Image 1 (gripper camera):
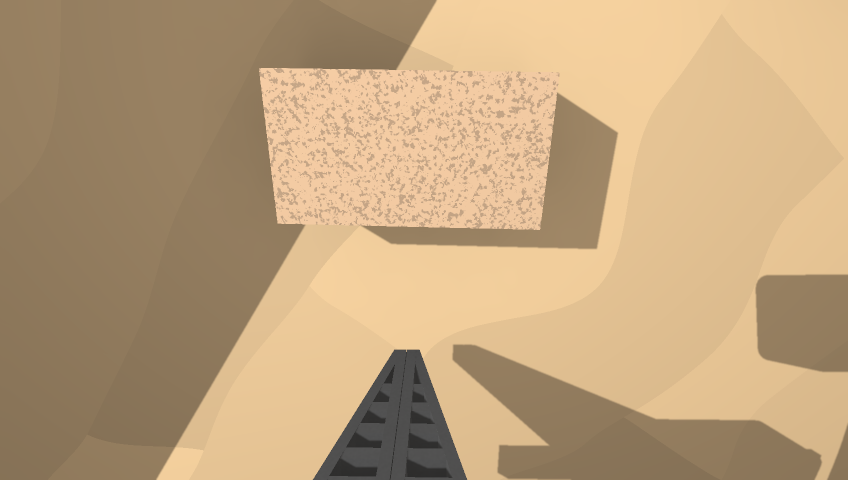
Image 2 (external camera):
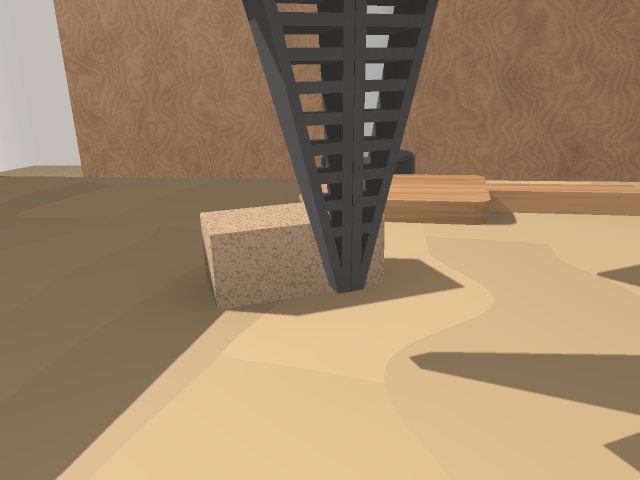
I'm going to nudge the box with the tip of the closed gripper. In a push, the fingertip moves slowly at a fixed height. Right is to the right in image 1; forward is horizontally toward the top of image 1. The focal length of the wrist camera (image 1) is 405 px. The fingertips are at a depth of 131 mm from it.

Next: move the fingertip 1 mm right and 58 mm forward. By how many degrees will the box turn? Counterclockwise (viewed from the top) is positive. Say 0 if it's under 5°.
0
